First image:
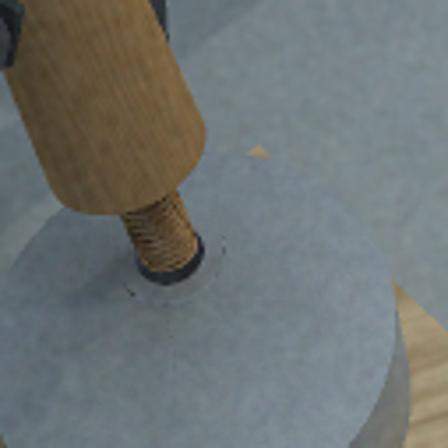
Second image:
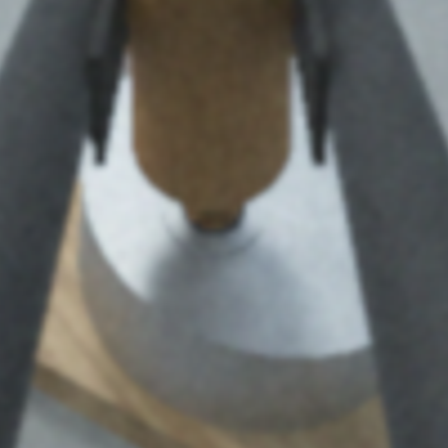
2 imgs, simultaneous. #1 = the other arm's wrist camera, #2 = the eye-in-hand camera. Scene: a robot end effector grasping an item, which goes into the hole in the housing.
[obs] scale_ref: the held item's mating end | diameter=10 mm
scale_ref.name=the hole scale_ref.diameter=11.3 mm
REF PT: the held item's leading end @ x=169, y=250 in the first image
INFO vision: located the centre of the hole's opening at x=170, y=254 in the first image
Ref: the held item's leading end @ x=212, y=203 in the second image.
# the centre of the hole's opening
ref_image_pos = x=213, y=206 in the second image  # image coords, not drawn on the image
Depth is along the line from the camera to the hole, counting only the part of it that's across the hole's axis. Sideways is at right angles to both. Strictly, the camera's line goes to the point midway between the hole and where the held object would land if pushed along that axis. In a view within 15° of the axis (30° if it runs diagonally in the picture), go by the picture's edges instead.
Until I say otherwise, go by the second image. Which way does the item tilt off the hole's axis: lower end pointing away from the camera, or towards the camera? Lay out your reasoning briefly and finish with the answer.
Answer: If it were straight, the item would be seen about 35° from end-on
It's seen about 26° from end-on
Its top leans 35 - 26 = 9° towards the camera, so its lower end points away from the camera
Answer: Away
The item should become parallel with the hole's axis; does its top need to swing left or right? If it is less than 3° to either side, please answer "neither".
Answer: Right
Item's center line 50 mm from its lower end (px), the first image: x=66, y=14
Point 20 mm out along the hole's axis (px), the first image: x=139, y=186
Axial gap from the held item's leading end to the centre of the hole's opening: 1.0 mm
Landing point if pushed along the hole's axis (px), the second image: x=212, y=206
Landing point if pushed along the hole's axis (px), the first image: x=170, y=253
